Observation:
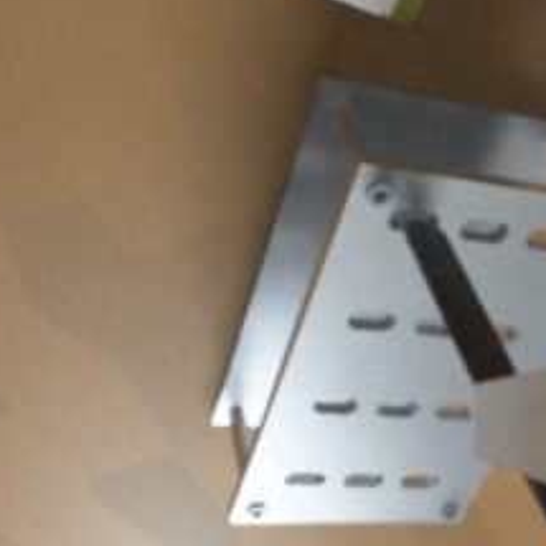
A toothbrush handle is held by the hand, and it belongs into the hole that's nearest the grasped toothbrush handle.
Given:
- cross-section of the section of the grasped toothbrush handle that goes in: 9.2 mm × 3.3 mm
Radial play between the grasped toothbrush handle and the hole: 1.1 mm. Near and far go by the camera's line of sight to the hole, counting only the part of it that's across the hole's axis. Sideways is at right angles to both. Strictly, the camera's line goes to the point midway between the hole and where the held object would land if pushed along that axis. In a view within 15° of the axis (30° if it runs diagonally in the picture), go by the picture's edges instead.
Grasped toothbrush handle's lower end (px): (419,224)
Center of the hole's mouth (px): (414,222)
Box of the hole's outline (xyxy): [387, 208, 439, 234]
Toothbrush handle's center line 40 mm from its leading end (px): (485,359)
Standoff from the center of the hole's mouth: 1.4 mm
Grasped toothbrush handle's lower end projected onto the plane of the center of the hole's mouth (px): (417,219)
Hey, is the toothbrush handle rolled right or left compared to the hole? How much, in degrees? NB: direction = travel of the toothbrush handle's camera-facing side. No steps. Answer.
0.0°
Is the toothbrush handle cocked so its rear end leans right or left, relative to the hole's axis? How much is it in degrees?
0.0°
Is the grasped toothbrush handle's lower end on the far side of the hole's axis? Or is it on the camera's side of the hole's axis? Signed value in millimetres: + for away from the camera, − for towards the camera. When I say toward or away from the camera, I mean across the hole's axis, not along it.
0.0
